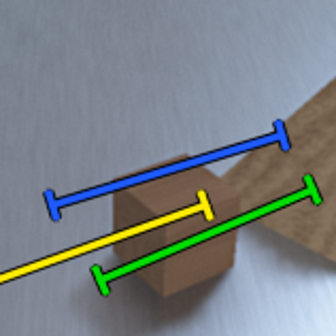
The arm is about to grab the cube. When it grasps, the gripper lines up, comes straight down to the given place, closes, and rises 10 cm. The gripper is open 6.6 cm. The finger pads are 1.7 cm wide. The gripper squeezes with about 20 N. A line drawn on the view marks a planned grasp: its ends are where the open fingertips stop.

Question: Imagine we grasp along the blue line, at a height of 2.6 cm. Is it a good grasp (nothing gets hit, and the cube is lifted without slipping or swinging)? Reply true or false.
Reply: false
